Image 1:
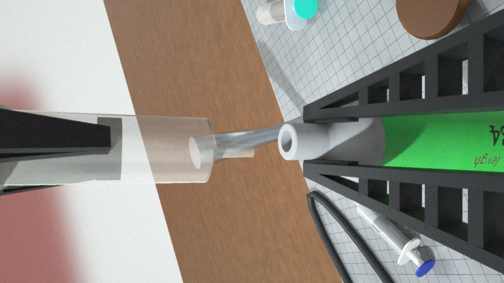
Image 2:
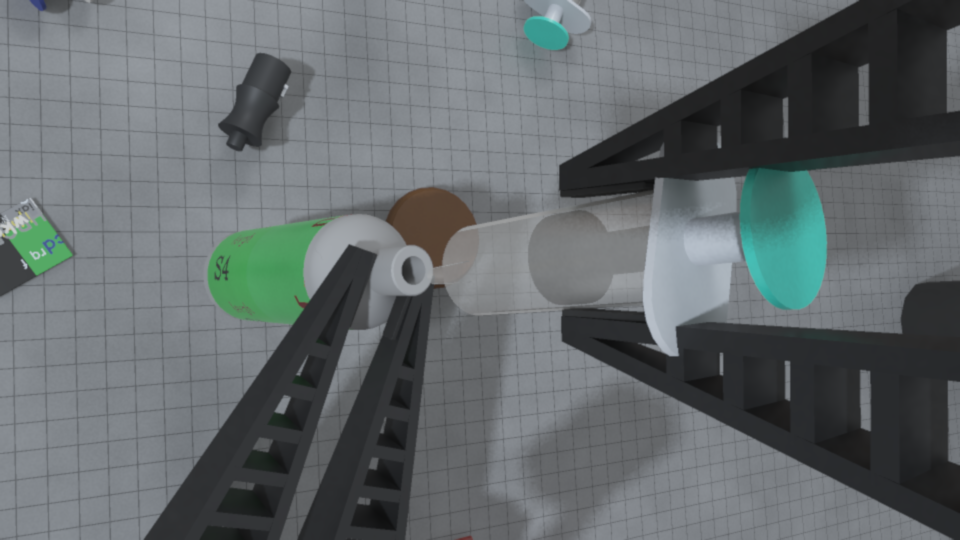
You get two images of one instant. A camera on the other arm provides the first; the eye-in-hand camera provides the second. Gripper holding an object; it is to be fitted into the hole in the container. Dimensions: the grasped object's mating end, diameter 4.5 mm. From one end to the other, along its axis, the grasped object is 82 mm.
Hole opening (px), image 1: [286, 141]
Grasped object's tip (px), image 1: [252, 150]
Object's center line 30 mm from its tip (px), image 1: [150, 149]
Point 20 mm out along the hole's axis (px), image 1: [228, 141]
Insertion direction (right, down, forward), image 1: [0.91, 0.00, 0.42]
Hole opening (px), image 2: [413, 270]
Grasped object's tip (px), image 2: [434, 276]
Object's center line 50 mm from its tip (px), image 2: [612, 253]
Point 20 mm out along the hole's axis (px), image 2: [465, 269]
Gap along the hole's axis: 13 mm
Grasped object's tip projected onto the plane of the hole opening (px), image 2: [401, 276]
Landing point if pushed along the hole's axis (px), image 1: [290, 150]
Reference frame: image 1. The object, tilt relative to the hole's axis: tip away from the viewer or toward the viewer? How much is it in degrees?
Toward, 4 degrees
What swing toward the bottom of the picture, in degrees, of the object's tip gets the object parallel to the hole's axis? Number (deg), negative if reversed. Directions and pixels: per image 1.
-1
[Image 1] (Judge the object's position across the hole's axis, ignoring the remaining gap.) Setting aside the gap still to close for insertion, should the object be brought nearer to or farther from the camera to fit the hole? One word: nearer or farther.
farther
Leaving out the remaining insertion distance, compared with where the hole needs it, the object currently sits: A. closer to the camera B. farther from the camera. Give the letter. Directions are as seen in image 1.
A
